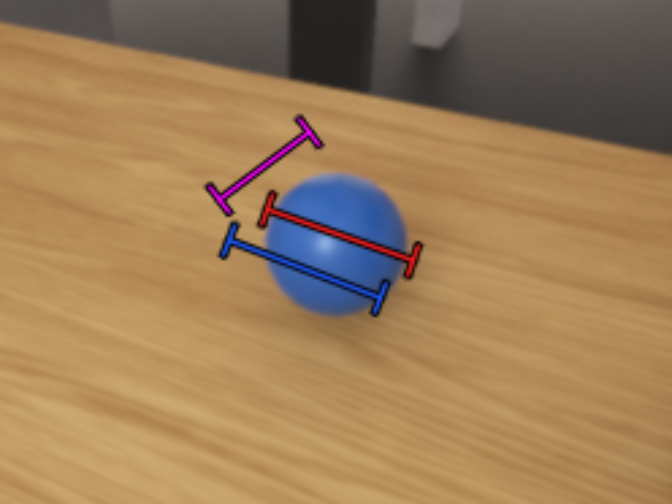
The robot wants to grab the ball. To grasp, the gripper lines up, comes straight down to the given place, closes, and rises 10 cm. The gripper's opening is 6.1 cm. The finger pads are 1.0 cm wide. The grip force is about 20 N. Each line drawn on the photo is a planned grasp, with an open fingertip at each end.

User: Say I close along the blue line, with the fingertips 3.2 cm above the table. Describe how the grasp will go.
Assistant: It slips out as the fingers close.
